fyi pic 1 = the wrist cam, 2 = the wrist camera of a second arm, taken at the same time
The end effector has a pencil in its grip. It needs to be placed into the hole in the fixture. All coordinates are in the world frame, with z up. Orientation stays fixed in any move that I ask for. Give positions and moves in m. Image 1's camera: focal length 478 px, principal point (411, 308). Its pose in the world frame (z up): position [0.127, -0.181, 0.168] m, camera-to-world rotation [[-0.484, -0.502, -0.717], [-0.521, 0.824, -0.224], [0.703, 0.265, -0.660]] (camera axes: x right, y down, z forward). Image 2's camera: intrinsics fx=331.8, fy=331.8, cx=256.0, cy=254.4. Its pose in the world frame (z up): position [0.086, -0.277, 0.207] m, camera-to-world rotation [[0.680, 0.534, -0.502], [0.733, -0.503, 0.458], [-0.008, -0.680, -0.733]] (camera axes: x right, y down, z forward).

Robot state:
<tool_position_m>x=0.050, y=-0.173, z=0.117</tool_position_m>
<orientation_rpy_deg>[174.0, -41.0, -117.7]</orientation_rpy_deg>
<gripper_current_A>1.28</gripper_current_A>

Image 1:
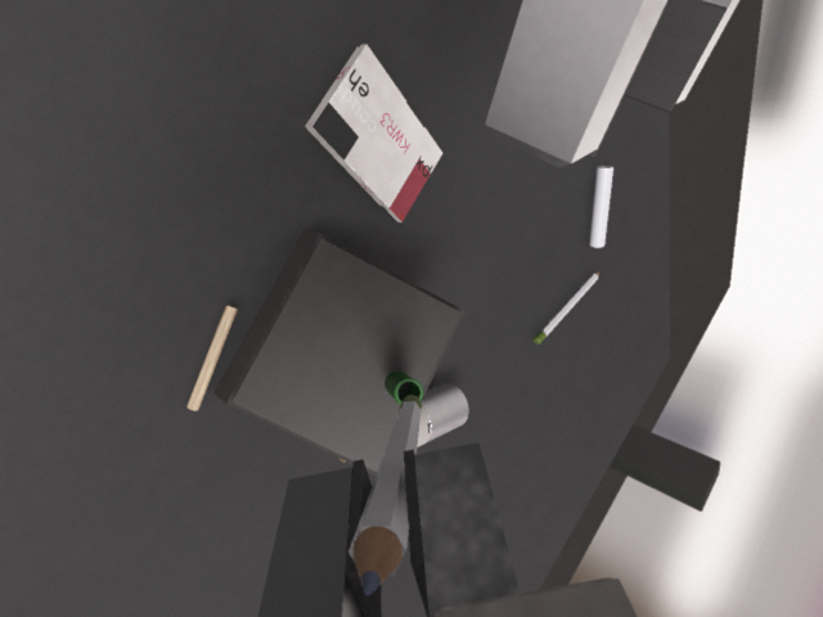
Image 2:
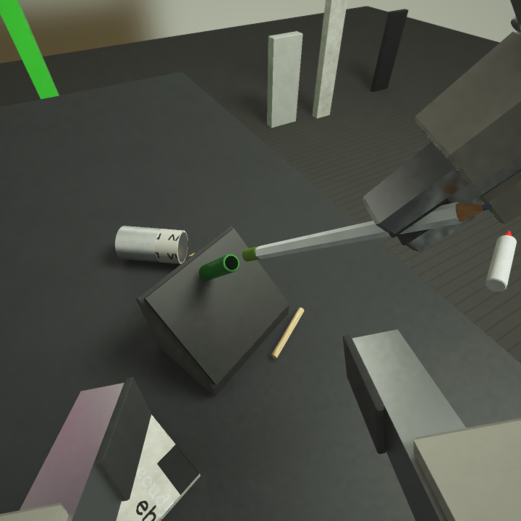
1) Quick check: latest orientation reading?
[174.0, -41.0, -117.7]
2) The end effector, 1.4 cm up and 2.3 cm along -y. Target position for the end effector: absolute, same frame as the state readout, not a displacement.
x=0.050, y=-0.196, z=0.131
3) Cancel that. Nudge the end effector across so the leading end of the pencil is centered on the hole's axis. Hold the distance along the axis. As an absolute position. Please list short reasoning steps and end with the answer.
Now at x=0.050, y=-0.173, z=0.117
Move by x=0.001, y=-0.003, z=0.000
x: 0.050 + 0.001 = 0.051
y: -0.173 - 0.003 = -0.176
z: 0.117 + 0.000 = 0.117
=> x=0.051, y=-0.176, z=0.117
